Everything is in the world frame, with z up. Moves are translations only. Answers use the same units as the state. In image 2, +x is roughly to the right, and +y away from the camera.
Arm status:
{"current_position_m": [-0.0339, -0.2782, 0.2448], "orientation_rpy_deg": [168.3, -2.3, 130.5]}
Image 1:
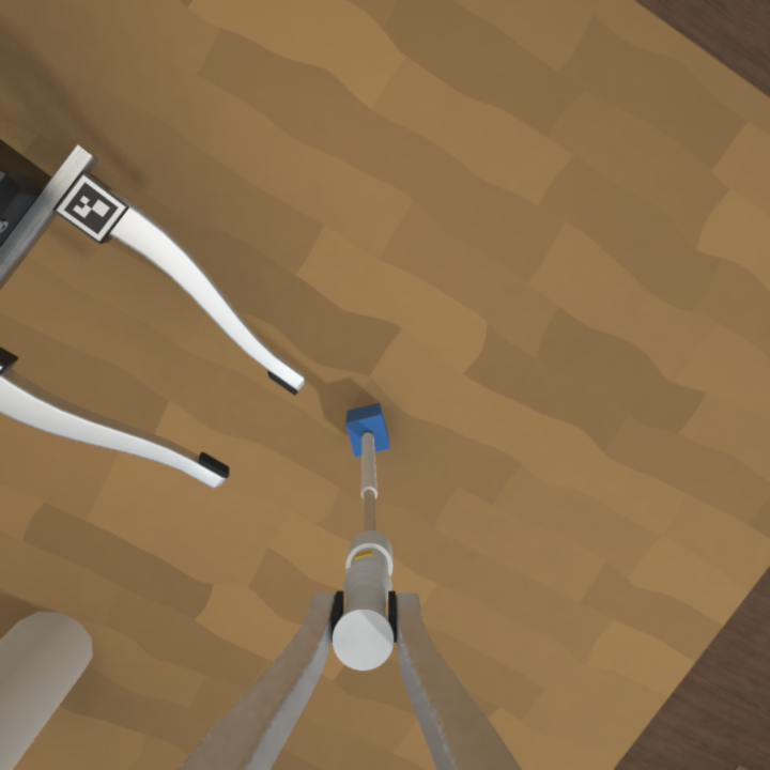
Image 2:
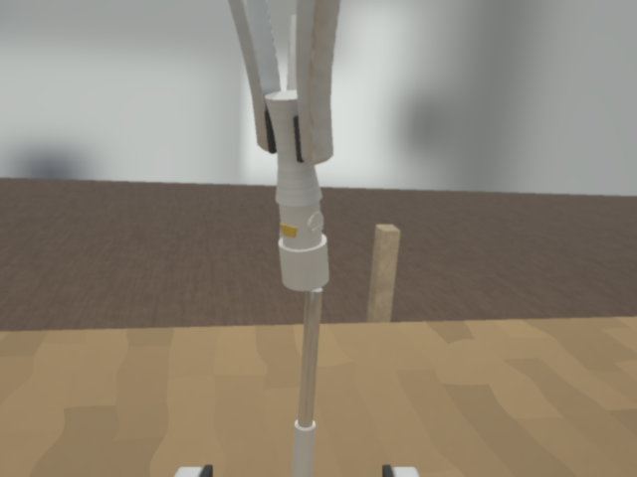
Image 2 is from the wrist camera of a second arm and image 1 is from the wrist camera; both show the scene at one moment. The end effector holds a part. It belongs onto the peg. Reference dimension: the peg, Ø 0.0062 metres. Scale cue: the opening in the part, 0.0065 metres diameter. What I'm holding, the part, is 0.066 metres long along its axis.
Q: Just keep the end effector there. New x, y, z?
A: [-0.0339, -0.2782, 0.2448]
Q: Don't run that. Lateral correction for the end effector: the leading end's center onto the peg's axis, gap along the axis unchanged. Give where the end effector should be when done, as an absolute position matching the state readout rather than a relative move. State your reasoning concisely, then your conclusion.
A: Now at [-0.0339, -0.2782, 0.2448]
Move by [0.0033, 0.0028, 0.0000]
x: -0.0339 + 0.0033 = -0.0306
y: -0.2782 + 0.0028 = -0.2754
z: 0.2448 + 0.0000 = 0.2448
Final answer: [-0.0306, -0.2754, 0.2448]
